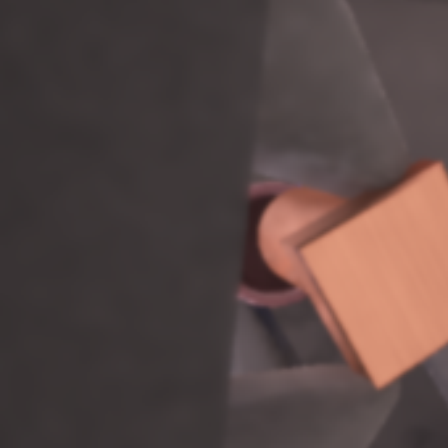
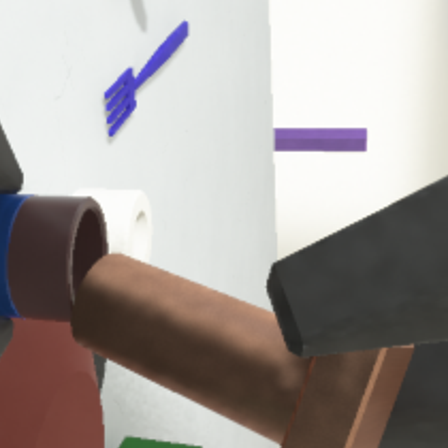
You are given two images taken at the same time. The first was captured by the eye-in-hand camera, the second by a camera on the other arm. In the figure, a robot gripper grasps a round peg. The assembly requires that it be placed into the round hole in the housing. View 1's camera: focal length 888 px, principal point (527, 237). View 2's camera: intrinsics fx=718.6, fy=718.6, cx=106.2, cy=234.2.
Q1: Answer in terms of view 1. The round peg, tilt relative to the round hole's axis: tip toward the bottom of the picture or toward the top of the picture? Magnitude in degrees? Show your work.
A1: Tip at (309, 234)
30 mm back along its center line: (376, 263)
If it were straight, that would be at (282, 242)
The difference has a component of 22.7 px toward the bottom of the picture
At about 8.22 px/mm, that's 22.7 / 8.22 = 2.8 mm
Its rear end leans asin(2.8 / 30) = 5° that way, so its tip points toward the top of the picture
Final answer: Up, 5°
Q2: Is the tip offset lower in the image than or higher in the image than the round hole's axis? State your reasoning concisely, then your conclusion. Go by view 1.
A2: Tip at (309, 234), round hole at (272, 244)
Gap along the axis ≈ 2.9 mm
Pushed straight in, it lands at (311, 234)
Its miss has a component of 10.1 px toward the top of the picture
Scale that way ≈ 6.42 px/mm
Offset = 10.1 / 6.42 = 1.6 mm
Final answer: Higher
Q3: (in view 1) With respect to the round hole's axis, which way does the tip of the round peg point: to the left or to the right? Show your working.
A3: Tip at (309, 234)
30 mm back along its center line: (376, 263)
If it were straight, that would be at (282, 242)
The difference has a component of 92.3 px to the right
At about 8.4 px/mm, that's 92.3 / 8.4 = 11.0 mm
Its rear end leans asin(11.0 / 30) = 22° that way, so its tip points to the left
Final answer: Left
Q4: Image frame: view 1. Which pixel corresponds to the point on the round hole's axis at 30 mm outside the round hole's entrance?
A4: (236, 254)
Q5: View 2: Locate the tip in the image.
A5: (103, 300)
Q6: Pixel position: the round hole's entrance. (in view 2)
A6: (90, 260)
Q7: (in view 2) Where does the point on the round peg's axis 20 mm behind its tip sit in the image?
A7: (220, 352)
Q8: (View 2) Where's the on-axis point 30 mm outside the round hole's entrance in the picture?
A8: (293, 273)
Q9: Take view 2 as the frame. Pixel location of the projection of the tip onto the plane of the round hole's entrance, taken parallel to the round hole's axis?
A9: (84, 298)
